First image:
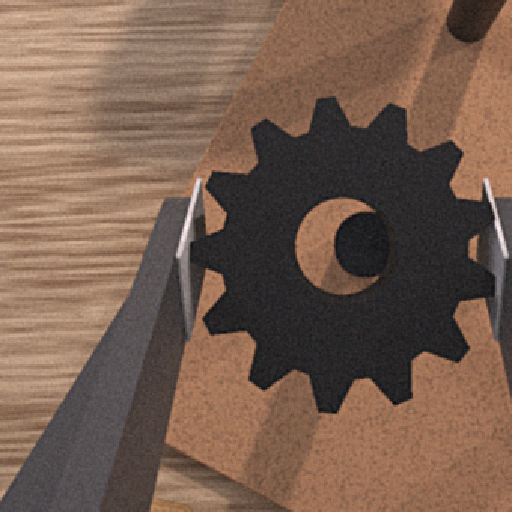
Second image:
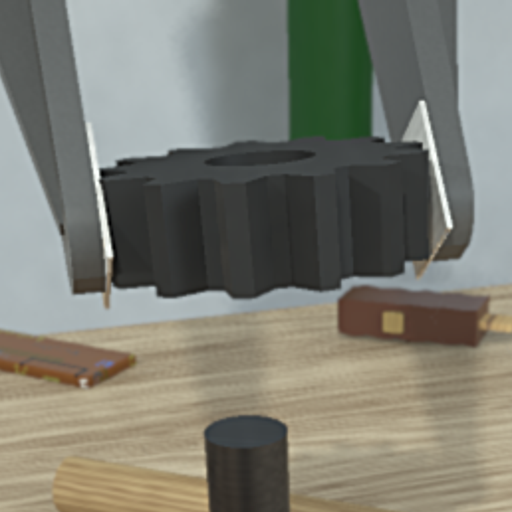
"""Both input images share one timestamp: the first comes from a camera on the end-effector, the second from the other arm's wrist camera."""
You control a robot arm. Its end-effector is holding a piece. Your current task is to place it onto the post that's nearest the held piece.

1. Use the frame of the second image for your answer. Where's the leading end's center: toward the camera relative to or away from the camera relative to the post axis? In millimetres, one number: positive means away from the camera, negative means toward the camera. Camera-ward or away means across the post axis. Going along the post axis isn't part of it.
1.9
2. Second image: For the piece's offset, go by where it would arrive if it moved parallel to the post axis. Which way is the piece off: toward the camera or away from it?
Away from the camera, 1.9 mm.
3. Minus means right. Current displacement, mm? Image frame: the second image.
-4.1 mm
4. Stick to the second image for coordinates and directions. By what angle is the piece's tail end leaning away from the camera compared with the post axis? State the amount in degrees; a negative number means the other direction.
4
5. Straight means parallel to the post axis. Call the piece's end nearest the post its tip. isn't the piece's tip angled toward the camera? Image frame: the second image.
yes
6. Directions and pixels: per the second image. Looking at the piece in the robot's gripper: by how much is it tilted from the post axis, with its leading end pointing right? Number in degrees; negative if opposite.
2
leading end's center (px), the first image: (342,245)
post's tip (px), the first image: (366,244)
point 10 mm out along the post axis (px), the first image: (368,242)
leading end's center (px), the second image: (268,261)
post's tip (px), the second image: (245,430)
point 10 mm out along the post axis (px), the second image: (242,364)
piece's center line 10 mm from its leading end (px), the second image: (262,184)
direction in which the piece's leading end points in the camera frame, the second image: [0.07, 0.90, 0.43]
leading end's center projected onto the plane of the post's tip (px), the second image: (274,424)
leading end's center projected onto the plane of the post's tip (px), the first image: (342,249)
